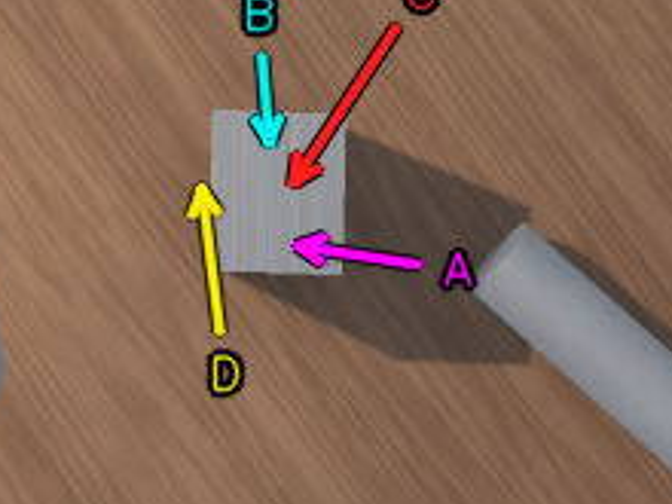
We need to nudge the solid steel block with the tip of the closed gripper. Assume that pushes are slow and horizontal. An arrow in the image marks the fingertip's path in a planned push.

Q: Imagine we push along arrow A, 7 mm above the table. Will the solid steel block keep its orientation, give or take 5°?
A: No.
